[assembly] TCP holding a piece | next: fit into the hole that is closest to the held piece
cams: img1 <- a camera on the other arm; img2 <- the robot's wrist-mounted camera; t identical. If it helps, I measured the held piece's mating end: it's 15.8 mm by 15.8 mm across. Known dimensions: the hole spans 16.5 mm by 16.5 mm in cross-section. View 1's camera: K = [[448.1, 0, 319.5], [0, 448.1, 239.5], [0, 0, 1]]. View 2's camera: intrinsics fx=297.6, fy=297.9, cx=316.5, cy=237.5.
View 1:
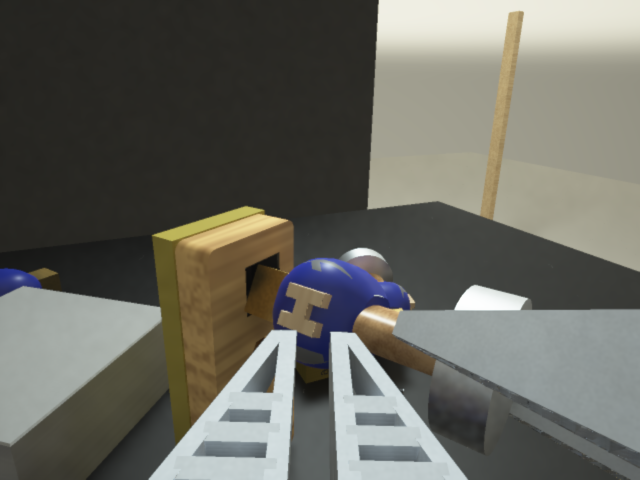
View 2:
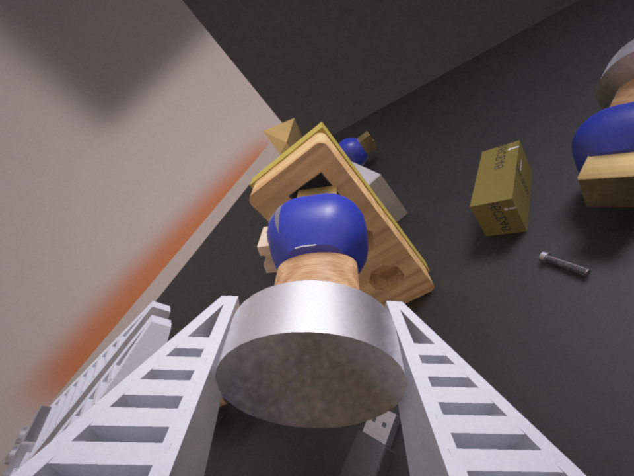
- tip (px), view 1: (265, 290)
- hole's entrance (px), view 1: (263, 283)
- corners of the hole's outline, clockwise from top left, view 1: (246, 269), (278, 253), (279, 296), (248, 315)
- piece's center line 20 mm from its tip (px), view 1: (312, 306)
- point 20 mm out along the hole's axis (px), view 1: (313, 299)
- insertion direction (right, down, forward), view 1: [-0.84, -0.19, 0.51]
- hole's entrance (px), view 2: (317, 199)
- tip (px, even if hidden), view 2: (320, 203)
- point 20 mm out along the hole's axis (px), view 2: (317, 224)
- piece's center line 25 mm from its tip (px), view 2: (318, 238)
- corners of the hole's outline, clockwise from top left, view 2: (290, 196), (320, 173), (344, 202), (314, 222)
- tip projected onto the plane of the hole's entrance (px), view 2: (320, 203)
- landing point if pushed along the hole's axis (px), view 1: (263, 289)

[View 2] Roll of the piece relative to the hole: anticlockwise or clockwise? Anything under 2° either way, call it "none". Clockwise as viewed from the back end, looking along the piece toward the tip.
clockwise

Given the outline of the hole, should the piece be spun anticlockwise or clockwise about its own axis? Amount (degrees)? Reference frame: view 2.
28° anticlockwise

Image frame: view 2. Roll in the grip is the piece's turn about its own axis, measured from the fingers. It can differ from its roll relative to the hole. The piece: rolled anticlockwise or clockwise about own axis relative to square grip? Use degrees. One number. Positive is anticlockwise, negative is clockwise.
13

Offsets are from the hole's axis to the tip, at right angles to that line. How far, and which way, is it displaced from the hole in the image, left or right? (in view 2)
1 mm right

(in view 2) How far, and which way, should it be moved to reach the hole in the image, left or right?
1 mm left

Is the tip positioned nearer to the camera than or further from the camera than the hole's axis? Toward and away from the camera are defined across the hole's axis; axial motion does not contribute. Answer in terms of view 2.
further

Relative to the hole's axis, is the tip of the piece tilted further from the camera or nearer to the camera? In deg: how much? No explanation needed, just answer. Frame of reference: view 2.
1° nearer

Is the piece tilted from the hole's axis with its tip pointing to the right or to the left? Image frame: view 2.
right

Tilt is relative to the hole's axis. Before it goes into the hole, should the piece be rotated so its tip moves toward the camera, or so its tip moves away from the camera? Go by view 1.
It should be rotated so its tip moves toward the camera.

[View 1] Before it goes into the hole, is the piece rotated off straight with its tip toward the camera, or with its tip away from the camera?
It's rotated with its tip away from the camera.
